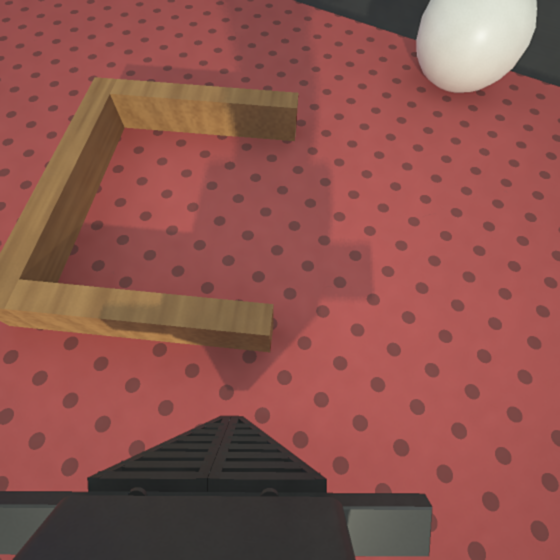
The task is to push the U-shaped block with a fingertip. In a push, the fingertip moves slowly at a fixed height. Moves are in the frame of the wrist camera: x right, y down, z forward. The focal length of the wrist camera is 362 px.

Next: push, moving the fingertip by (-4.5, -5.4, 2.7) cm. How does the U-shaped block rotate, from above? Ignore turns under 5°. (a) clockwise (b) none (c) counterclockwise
b
